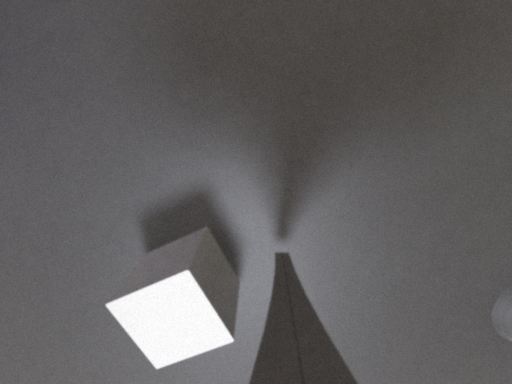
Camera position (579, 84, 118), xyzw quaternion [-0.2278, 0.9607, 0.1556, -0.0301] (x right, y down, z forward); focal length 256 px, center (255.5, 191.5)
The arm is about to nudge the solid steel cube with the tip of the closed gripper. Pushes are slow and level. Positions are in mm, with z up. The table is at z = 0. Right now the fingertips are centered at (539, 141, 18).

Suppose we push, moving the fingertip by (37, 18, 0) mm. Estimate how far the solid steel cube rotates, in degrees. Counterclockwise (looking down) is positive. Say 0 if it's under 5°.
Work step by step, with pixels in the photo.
The push goes from (281, 266) to (191, 264).
In the photo, it goes mostly left.
The center of mass is at (184, 291).
The push's line passes above the center of mass.
Pushing left, above the center of mass, turns it counterclockwise.
Answer: 18

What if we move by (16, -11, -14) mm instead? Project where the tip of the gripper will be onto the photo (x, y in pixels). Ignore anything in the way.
(260, 219)

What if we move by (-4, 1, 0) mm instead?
(287, 271)

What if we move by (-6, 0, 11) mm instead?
(295, 286)
